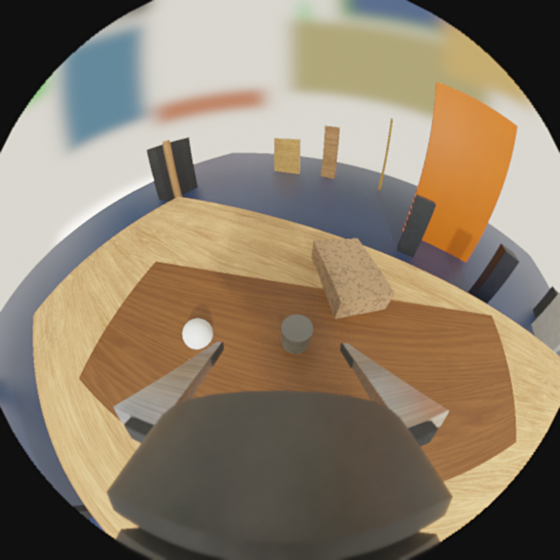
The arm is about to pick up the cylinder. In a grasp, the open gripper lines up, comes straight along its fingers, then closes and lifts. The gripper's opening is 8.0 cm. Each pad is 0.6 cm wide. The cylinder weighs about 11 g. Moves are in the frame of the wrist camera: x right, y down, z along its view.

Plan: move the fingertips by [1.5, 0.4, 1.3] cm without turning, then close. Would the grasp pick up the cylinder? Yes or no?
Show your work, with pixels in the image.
Open fingertips: [248, 345] and [352, 344]
Their height above the table: 2.7 cm
Way in: clear.
Between the pads: nothing. They close 0.5 cm short of it.
Answer: No
